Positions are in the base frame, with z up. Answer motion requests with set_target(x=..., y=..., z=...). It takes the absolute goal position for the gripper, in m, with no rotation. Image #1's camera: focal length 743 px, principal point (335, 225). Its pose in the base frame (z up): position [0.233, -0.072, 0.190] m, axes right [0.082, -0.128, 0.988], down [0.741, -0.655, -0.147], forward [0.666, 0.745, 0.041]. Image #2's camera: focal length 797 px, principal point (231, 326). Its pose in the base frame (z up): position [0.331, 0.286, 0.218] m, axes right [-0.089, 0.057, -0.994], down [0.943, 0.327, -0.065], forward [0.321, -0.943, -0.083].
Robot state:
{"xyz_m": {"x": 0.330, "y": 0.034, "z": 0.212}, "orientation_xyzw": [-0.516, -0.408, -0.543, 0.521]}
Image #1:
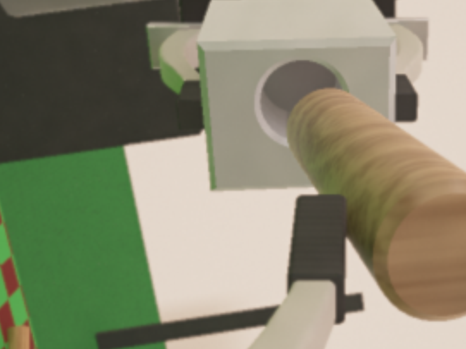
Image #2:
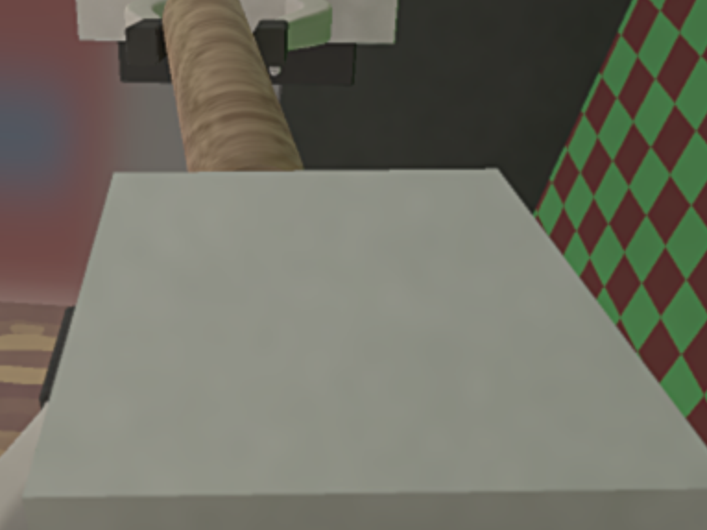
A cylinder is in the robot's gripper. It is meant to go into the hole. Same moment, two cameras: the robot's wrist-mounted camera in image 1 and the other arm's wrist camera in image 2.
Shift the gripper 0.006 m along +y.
set_target(x=0.330, y=0.040, z=0.212)

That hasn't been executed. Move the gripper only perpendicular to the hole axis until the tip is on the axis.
set_target(x=0.329, y=0.034, z=0.206)
